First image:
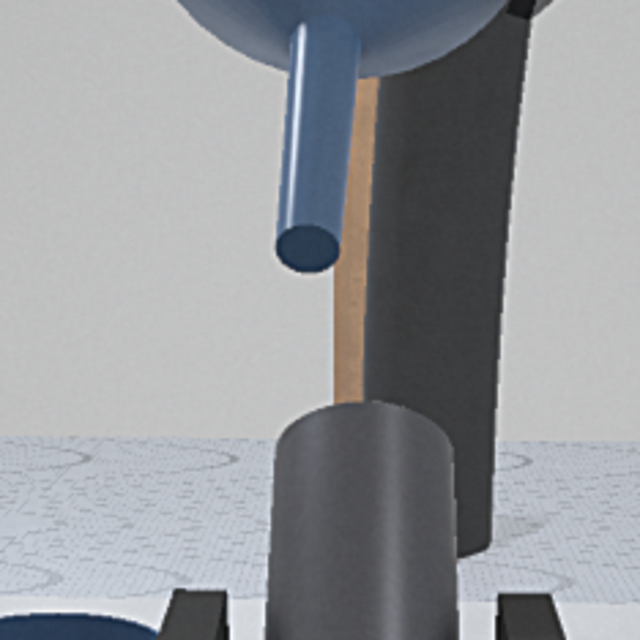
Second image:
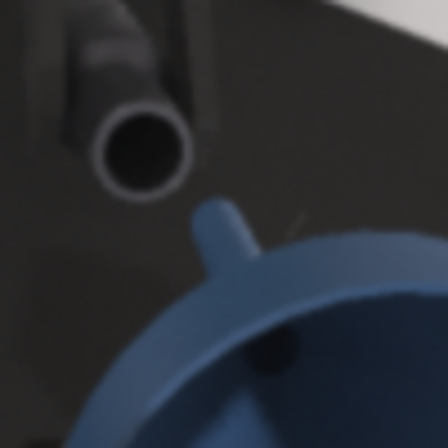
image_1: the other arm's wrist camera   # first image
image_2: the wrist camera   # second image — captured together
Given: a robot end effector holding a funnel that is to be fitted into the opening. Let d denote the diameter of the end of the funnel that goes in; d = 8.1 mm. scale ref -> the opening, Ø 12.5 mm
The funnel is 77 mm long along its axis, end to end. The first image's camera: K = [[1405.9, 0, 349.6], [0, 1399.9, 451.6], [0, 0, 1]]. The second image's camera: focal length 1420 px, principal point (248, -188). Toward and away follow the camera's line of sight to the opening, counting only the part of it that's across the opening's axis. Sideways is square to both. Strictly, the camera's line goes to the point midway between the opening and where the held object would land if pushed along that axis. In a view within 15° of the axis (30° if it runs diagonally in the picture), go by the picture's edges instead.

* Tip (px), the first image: (307, 249)
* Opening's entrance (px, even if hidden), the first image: (363, 453)
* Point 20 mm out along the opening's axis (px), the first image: (365, 286)
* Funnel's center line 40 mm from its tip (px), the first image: (327, 23)
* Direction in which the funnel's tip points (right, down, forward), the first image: [-0.04, 0.76, -0.65]
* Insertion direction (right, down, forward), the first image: [-0.01, 0.80, -0.60]
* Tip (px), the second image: (215, 222)
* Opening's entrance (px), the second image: (143, 152)
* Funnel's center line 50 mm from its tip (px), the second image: (303, 418)
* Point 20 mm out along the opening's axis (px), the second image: (167, 193)
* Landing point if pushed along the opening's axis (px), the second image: (179, 165)
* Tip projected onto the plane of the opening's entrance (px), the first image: (298, 463)
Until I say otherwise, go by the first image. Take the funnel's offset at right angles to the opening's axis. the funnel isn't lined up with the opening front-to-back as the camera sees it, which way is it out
back, away from the camera
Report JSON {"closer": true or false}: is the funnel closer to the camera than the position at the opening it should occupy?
{"closer": false}
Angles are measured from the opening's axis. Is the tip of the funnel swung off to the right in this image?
No.
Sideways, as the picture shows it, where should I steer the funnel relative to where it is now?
Further right
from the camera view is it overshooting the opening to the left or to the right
to the left
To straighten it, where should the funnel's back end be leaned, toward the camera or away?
It should be leaned toward the camera.
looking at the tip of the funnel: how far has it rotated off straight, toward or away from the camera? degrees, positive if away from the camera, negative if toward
-4°
